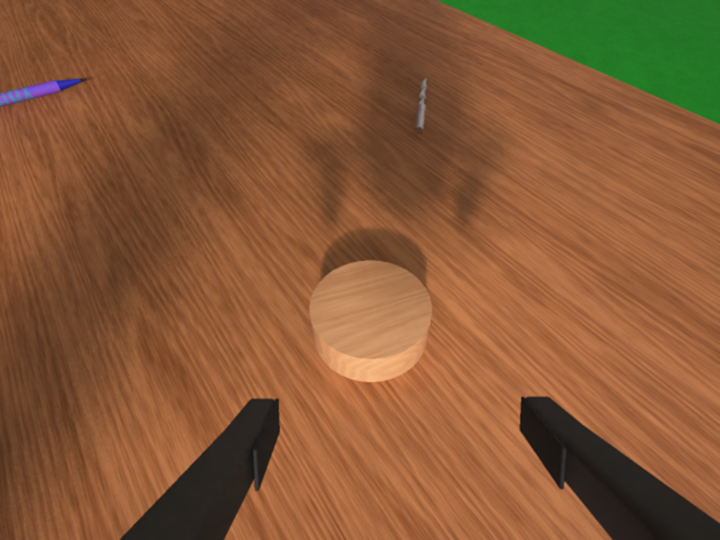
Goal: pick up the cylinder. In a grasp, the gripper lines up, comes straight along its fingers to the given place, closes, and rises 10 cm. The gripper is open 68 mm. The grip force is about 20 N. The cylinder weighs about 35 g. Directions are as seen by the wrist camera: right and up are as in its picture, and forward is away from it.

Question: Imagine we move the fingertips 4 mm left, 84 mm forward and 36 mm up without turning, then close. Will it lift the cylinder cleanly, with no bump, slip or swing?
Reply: No.
